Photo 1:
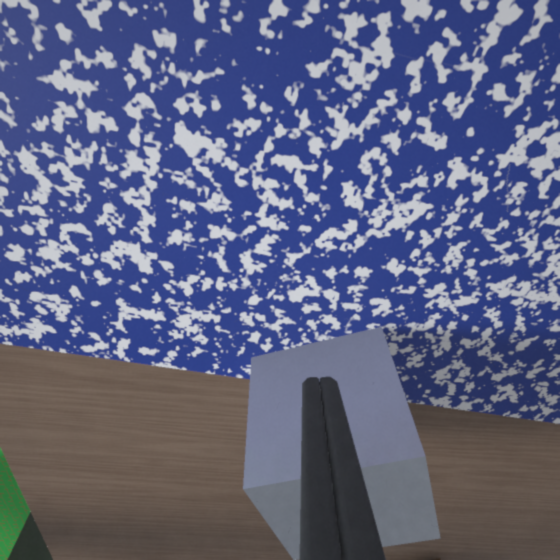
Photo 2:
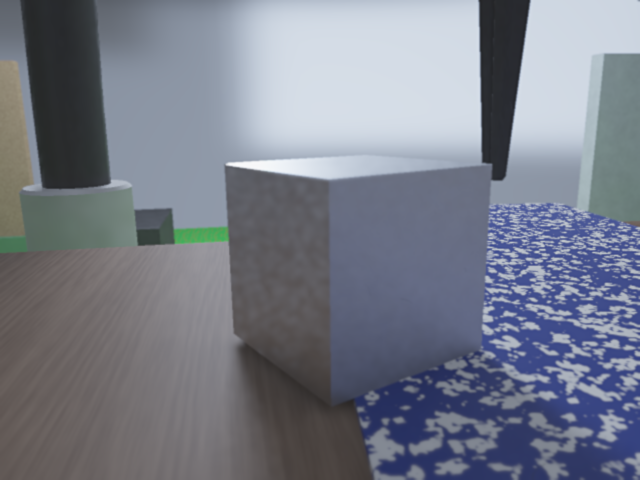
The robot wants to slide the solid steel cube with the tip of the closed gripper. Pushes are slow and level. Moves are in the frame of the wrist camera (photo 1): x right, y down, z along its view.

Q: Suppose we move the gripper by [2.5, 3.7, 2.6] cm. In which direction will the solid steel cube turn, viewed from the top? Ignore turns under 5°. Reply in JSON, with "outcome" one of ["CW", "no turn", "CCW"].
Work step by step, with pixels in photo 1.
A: The push goes from [319, 381] to [383, 466].
In photo 1, it goes mostly down.
The center of mass is at [338, 440]. Projected to the push's height, it's at [345, 490].
The push's line passes right of the center of mass.
Pushing down, right of the center of mass, turns it clockwise.
Answer: {"outcome": "CW"}
